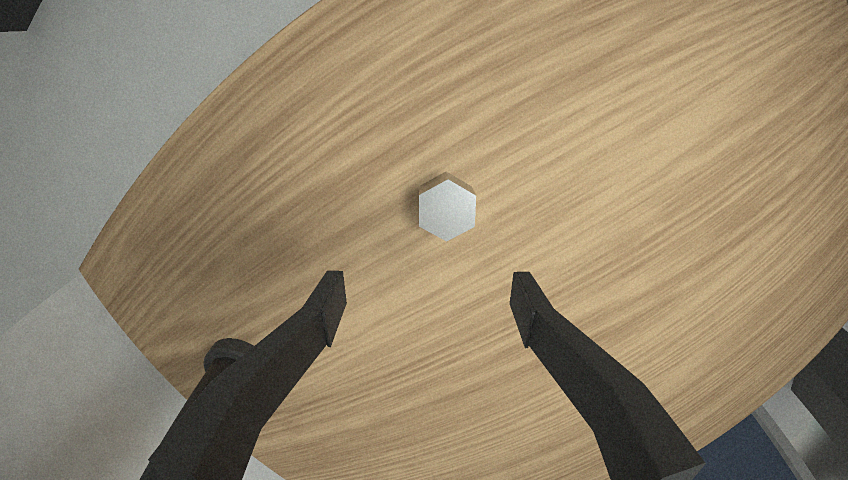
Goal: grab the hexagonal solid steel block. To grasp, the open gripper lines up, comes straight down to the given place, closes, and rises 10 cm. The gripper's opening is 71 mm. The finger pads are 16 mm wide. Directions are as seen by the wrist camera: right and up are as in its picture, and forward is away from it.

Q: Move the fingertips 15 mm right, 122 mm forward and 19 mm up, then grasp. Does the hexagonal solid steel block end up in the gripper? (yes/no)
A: no
